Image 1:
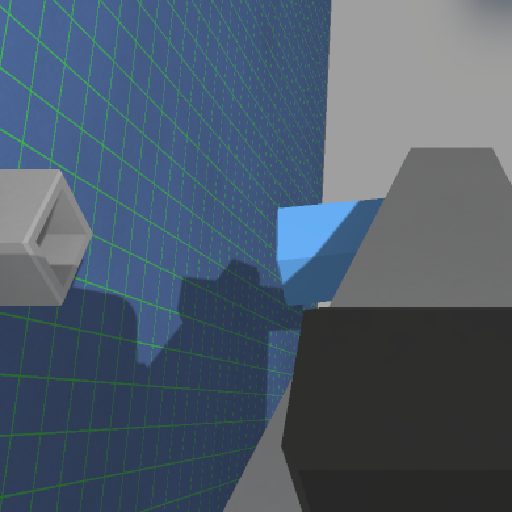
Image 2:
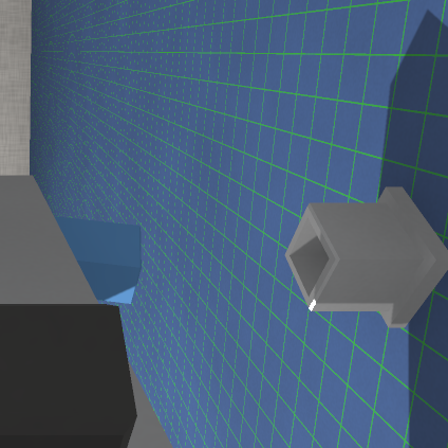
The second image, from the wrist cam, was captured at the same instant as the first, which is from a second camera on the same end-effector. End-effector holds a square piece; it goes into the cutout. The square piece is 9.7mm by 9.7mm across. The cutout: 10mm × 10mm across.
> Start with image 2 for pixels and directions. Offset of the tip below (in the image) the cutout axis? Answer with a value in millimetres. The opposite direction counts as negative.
+1.4

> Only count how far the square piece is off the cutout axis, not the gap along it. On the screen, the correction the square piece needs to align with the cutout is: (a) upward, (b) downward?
(a) upward

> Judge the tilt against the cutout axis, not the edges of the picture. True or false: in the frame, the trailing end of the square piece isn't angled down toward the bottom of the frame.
True

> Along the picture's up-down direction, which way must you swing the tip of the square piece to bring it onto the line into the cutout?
Upward

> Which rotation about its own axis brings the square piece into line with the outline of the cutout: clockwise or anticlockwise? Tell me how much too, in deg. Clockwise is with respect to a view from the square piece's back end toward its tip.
Anticlockwise, 1.4°

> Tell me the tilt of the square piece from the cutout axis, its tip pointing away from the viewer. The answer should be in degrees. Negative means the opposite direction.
-5.3

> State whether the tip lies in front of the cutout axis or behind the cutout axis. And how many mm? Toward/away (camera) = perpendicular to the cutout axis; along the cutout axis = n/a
In front, 2.6 mm
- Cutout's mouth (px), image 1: (62, 237)
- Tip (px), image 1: (281, 257)
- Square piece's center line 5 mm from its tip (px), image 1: (317, 253)
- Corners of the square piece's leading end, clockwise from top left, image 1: (276, 208), (286, 254), (286, 306), (275, 260)
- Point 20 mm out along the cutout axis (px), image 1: (204, 237)
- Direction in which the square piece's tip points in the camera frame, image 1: [-0.99, 0.10, -0.11]
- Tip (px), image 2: (136, 264)
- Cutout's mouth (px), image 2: (308, 256)
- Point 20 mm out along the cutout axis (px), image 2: (195, 256)
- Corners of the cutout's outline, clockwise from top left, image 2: (307, 217), (329, 258), (308, 297), (289, 255)
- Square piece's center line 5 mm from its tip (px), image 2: (107, 261)
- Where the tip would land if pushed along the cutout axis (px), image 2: (315, 264)
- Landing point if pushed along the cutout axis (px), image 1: (58, 257)
